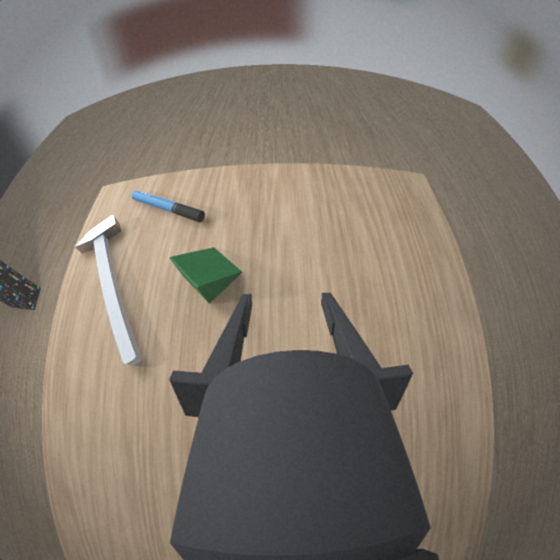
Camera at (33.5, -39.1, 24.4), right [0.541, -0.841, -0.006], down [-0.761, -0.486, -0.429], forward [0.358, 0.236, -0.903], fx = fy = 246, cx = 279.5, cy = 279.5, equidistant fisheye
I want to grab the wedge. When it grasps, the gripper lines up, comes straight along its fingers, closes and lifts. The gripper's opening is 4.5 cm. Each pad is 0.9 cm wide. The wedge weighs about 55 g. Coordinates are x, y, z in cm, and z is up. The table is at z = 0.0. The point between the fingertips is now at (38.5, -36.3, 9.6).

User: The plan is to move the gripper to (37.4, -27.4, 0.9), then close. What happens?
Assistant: It slips out as the fingers close.

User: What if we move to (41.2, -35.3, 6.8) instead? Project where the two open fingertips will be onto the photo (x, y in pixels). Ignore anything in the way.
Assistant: (265, 278) and (321, 277)

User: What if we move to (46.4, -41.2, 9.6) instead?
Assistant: (368, 248) and (418, 249)
